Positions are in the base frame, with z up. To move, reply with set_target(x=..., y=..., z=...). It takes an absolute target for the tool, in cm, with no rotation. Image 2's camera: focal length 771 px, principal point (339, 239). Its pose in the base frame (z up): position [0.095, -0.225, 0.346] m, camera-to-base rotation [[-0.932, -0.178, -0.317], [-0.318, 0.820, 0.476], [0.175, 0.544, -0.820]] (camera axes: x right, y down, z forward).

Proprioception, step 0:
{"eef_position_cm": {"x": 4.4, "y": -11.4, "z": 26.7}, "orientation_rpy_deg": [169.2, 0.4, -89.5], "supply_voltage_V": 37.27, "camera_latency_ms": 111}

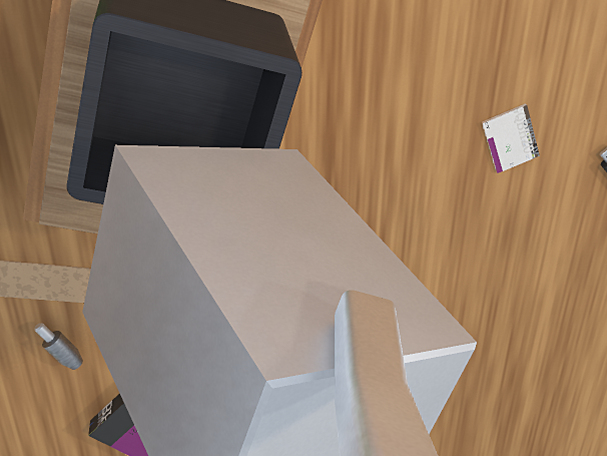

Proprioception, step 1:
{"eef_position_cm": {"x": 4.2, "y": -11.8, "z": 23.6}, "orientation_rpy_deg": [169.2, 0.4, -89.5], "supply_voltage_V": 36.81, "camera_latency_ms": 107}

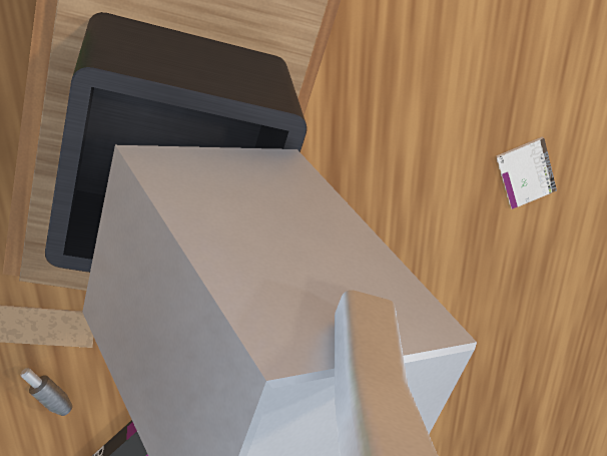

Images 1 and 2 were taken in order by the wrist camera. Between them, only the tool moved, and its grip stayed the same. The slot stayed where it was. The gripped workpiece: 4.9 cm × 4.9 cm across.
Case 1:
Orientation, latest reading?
[169.2, 0.4, -89.5]
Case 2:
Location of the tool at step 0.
{"x": 4.4, "y": -11.4, "z": 26.7}
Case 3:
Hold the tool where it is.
set_target(x=4.2, y=-11.8, z=23.6)
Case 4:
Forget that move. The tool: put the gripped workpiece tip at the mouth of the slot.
set_target(x=4.7, y=-12.1, z=22.5)
